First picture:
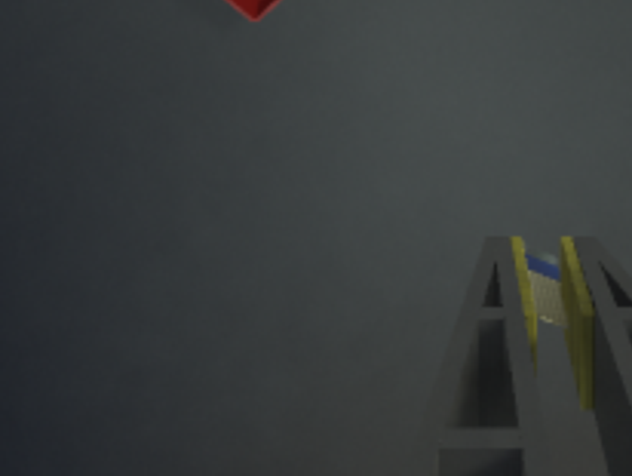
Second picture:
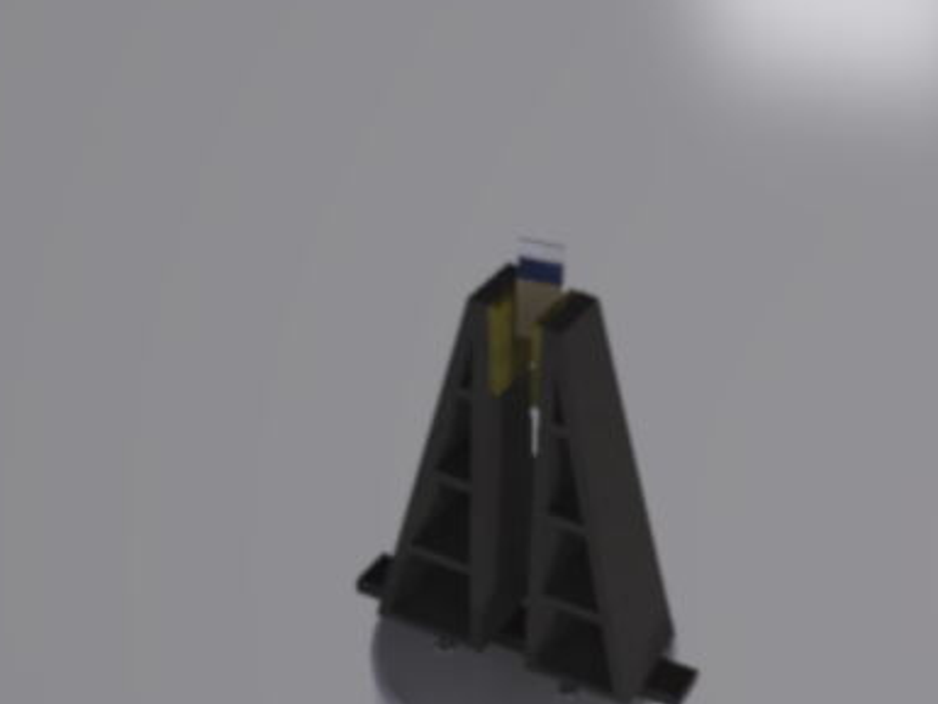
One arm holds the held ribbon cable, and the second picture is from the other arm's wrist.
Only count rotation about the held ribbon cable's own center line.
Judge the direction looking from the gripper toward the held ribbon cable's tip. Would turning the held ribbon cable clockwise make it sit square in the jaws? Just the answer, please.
no
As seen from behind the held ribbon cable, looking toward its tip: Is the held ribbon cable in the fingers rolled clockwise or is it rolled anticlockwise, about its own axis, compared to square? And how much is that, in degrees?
21° clockwise
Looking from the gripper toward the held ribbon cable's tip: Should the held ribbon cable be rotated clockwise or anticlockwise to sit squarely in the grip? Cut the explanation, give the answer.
anticlockwise
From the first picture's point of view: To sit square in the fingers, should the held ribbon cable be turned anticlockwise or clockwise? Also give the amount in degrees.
21° anticlockwise
